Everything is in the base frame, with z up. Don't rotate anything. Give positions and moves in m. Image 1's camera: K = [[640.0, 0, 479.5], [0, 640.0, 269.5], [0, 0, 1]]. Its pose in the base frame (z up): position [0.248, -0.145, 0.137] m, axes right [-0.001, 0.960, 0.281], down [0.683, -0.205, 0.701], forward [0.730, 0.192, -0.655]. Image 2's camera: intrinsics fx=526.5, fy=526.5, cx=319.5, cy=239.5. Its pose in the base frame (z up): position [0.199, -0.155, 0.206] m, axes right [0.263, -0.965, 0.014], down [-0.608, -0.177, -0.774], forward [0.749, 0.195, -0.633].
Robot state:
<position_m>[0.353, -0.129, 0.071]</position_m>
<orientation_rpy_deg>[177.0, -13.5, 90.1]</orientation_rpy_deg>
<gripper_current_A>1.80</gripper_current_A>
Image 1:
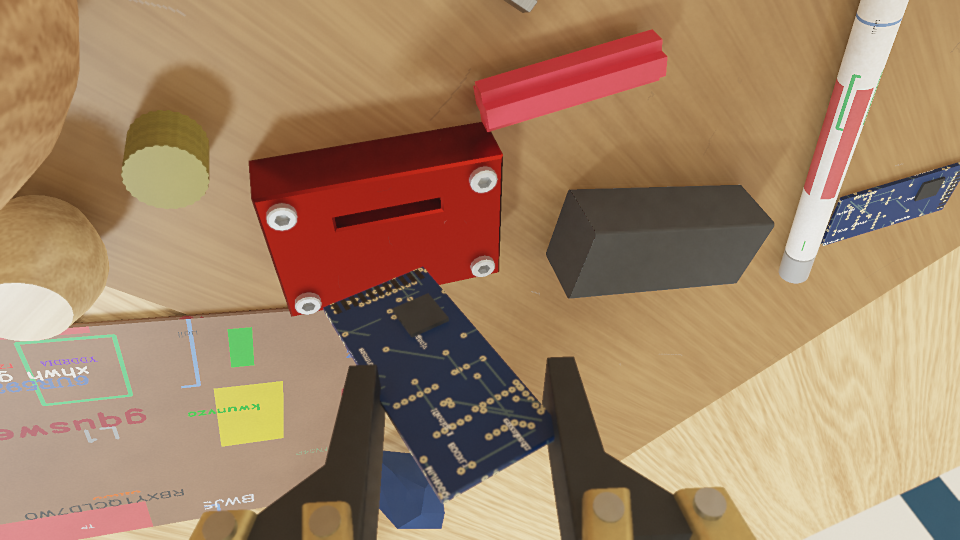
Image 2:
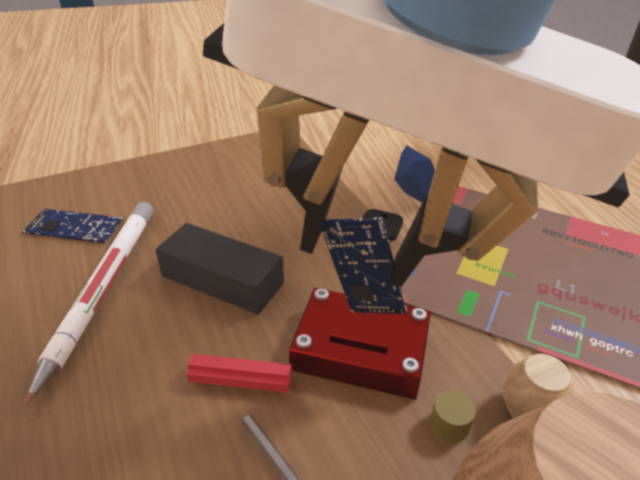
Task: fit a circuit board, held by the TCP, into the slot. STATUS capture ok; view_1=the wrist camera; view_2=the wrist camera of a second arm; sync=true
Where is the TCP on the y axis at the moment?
-0.129
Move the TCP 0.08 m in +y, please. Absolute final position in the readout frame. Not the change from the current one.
[0.353, -0.049, 0.071]
